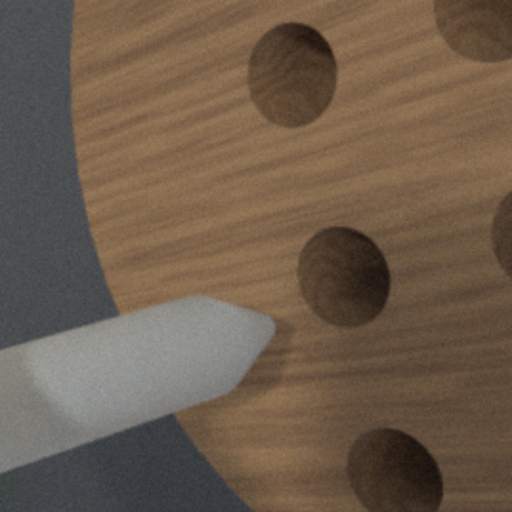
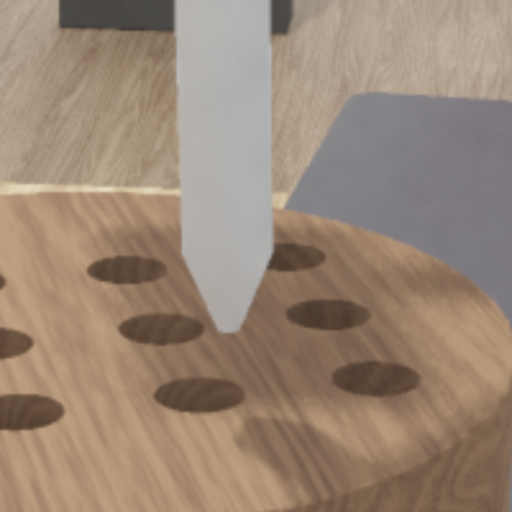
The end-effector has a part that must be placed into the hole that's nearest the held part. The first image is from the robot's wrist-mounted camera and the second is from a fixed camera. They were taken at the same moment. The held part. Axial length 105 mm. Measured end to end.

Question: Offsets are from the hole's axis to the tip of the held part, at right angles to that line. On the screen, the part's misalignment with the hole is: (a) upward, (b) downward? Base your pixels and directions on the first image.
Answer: (b) downward
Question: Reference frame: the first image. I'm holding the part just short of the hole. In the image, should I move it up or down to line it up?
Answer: up
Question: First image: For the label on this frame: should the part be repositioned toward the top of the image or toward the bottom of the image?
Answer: Top
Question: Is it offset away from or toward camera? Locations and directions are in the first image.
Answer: Away
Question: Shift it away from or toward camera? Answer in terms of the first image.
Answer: Toward
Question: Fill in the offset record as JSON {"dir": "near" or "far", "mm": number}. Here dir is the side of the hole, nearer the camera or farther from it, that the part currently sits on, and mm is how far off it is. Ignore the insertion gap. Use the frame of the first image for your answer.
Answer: {"dir": "far", "mm": 4.4}
